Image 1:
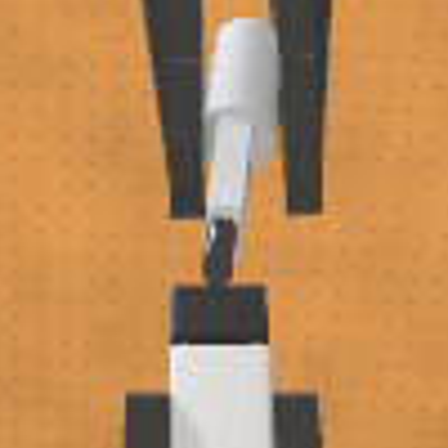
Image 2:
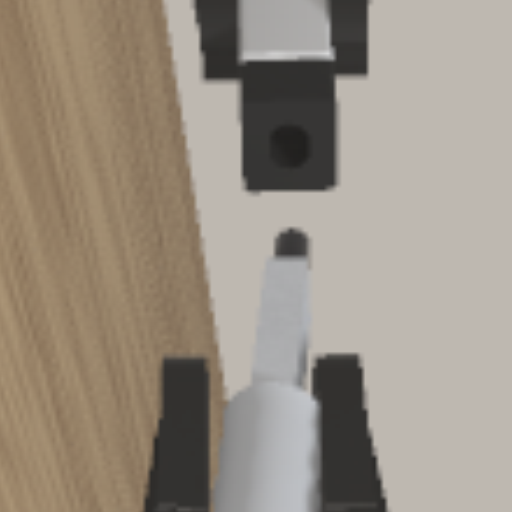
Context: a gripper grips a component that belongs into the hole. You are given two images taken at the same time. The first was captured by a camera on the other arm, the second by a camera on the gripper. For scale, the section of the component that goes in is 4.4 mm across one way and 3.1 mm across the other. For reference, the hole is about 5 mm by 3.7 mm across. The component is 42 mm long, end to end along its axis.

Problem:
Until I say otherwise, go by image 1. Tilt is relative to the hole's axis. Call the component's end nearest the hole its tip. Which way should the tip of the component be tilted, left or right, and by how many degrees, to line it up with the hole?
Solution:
Right, 6 degrees
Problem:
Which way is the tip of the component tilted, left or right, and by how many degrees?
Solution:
Left, 6 degrees
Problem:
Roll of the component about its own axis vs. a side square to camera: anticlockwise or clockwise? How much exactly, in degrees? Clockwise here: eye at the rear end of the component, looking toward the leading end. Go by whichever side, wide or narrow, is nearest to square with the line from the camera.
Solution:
Unclear from this view: somewhere between 22° clockwise and 8° anticlockwise. I'd look again from closer, or from another side.
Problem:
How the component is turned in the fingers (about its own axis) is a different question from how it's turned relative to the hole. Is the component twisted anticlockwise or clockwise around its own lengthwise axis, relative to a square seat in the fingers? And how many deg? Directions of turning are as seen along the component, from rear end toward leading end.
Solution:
Hard to tell from this view: somewhere between 21° clockwise and 8° anticlockwise. I'd look again from closer, or from another side.
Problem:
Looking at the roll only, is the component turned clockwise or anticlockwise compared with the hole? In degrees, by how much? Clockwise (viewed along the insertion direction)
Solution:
Hard to tell from this view: somewhere between 22° clockwise and 6° anticlockwise. I'd look again from closer, or from another side.
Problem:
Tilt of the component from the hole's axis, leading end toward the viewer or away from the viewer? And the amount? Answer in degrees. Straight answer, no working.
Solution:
Toward, 1°
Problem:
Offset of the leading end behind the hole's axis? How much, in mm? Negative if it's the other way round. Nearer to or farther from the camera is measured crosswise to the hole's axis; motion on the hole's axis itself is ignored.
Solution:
2.7
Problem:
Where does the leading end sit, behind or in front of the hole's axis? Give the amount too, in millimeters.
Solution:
Behind, 2.7 mm
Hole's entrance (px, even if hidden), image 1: [218, 326]
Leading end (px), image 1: [217, 269]
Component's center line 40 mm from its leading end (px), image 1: [246, 57]
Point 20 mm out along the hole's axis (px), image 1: [215, 198]
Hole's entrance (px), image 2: [289, 146]
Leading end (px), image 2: [292, 247]
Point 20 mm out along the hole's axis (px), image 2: [296, 281]
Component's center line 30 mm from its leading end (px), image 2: [267, 487]
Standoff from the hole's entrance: 11.8 mm
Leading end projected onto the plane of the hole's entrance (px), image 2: [288, 170]
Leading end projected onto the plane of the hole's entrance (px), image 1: [219, 347]
